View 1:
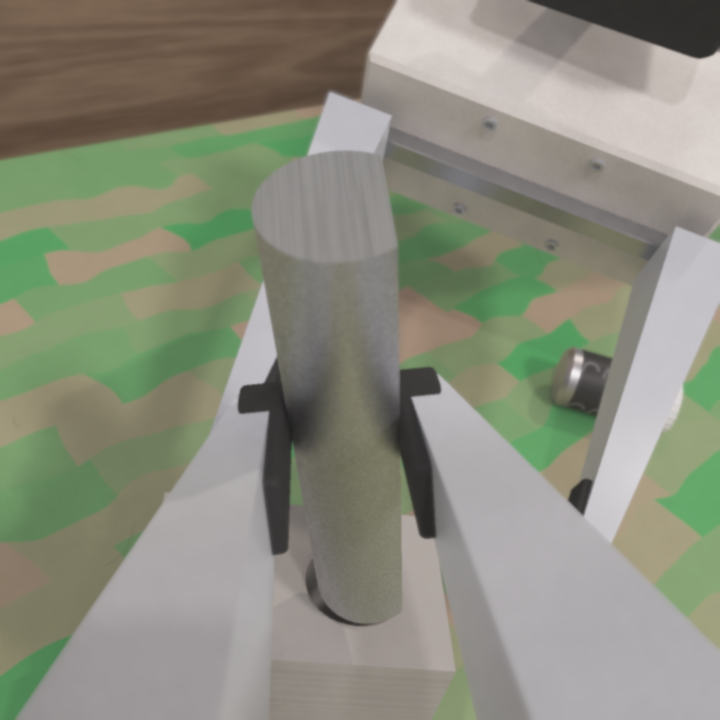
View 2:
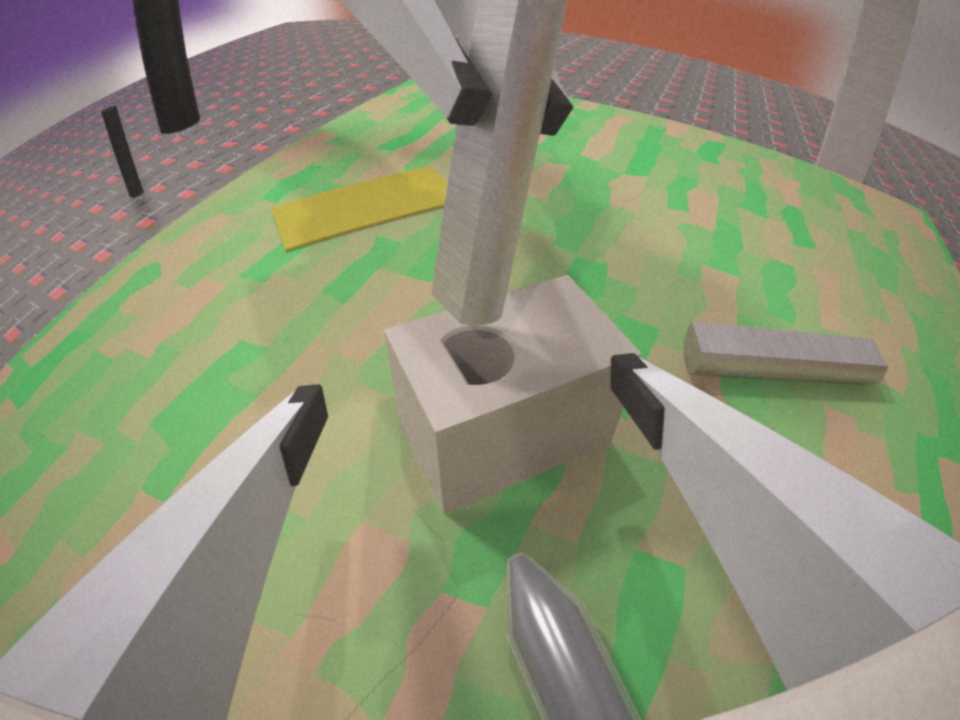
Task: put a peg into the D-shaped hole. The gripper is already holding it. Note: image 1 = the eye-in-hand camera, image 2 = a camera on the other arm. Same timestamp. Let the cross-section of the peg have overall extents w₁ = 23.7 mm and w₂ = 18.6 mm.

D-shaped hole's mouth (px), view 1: (354, 580)
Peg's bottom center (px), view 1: (368, 574)
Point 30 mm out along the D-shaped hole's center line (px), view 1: (380, 500)
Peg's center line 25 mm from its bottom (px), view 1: (363, 519)
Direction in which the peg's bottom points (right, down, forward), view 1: [0.04, 0.65, 0.76]
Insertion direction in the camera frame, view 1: [-0.20, 0.76, 0.62]
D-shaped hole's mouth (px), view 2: (475, 353)
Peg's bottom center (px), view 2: (464, 306)
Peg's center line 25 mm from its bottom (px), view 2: (477, 228)
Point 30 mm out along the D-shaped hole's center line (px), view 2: (476, 277)
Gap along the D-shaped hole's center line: 13 mm
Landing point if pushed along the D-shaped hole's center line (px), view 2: (464, 338)
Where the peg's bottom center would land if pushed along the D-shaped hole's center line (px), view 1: (356, 608)

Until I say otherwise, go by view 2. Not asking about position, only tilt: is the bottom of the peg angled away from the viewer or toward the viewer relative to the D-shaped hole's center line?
Toward

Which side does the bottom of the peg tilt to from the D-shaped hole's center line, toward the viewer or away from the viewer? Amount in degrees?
Toward, 15 degrees

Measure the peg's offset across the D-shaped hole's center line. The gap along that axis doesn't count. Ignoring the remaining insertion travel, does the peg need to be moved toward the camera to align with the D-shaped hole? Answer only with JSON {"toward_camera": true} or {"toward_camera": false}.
{"toward_camera": true}

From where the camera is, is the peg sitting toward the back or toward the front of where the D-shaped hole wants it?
back

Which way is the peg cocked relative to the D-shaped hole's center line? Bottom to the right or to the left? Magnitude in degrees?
Left, 9 degrees

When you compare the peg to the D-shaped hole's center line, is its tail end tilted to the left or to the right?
Right

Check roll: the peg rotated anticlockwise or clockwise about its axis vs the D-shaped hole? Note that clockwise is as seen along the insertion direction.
Anticlockwise

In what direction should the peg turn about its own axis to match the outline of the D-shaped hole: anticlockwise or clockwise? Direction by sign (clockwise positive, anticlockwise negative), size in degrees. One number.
3

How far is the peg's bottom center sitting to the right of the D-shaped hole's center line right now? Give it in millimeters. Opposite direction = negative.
-3
